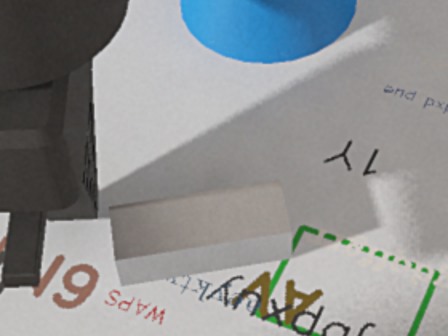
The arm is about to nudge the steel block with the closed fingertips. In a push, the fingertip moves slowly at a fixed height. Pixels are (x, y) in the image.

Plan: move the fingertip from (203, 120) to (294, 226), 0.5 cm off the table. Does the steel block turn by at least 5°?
Yes
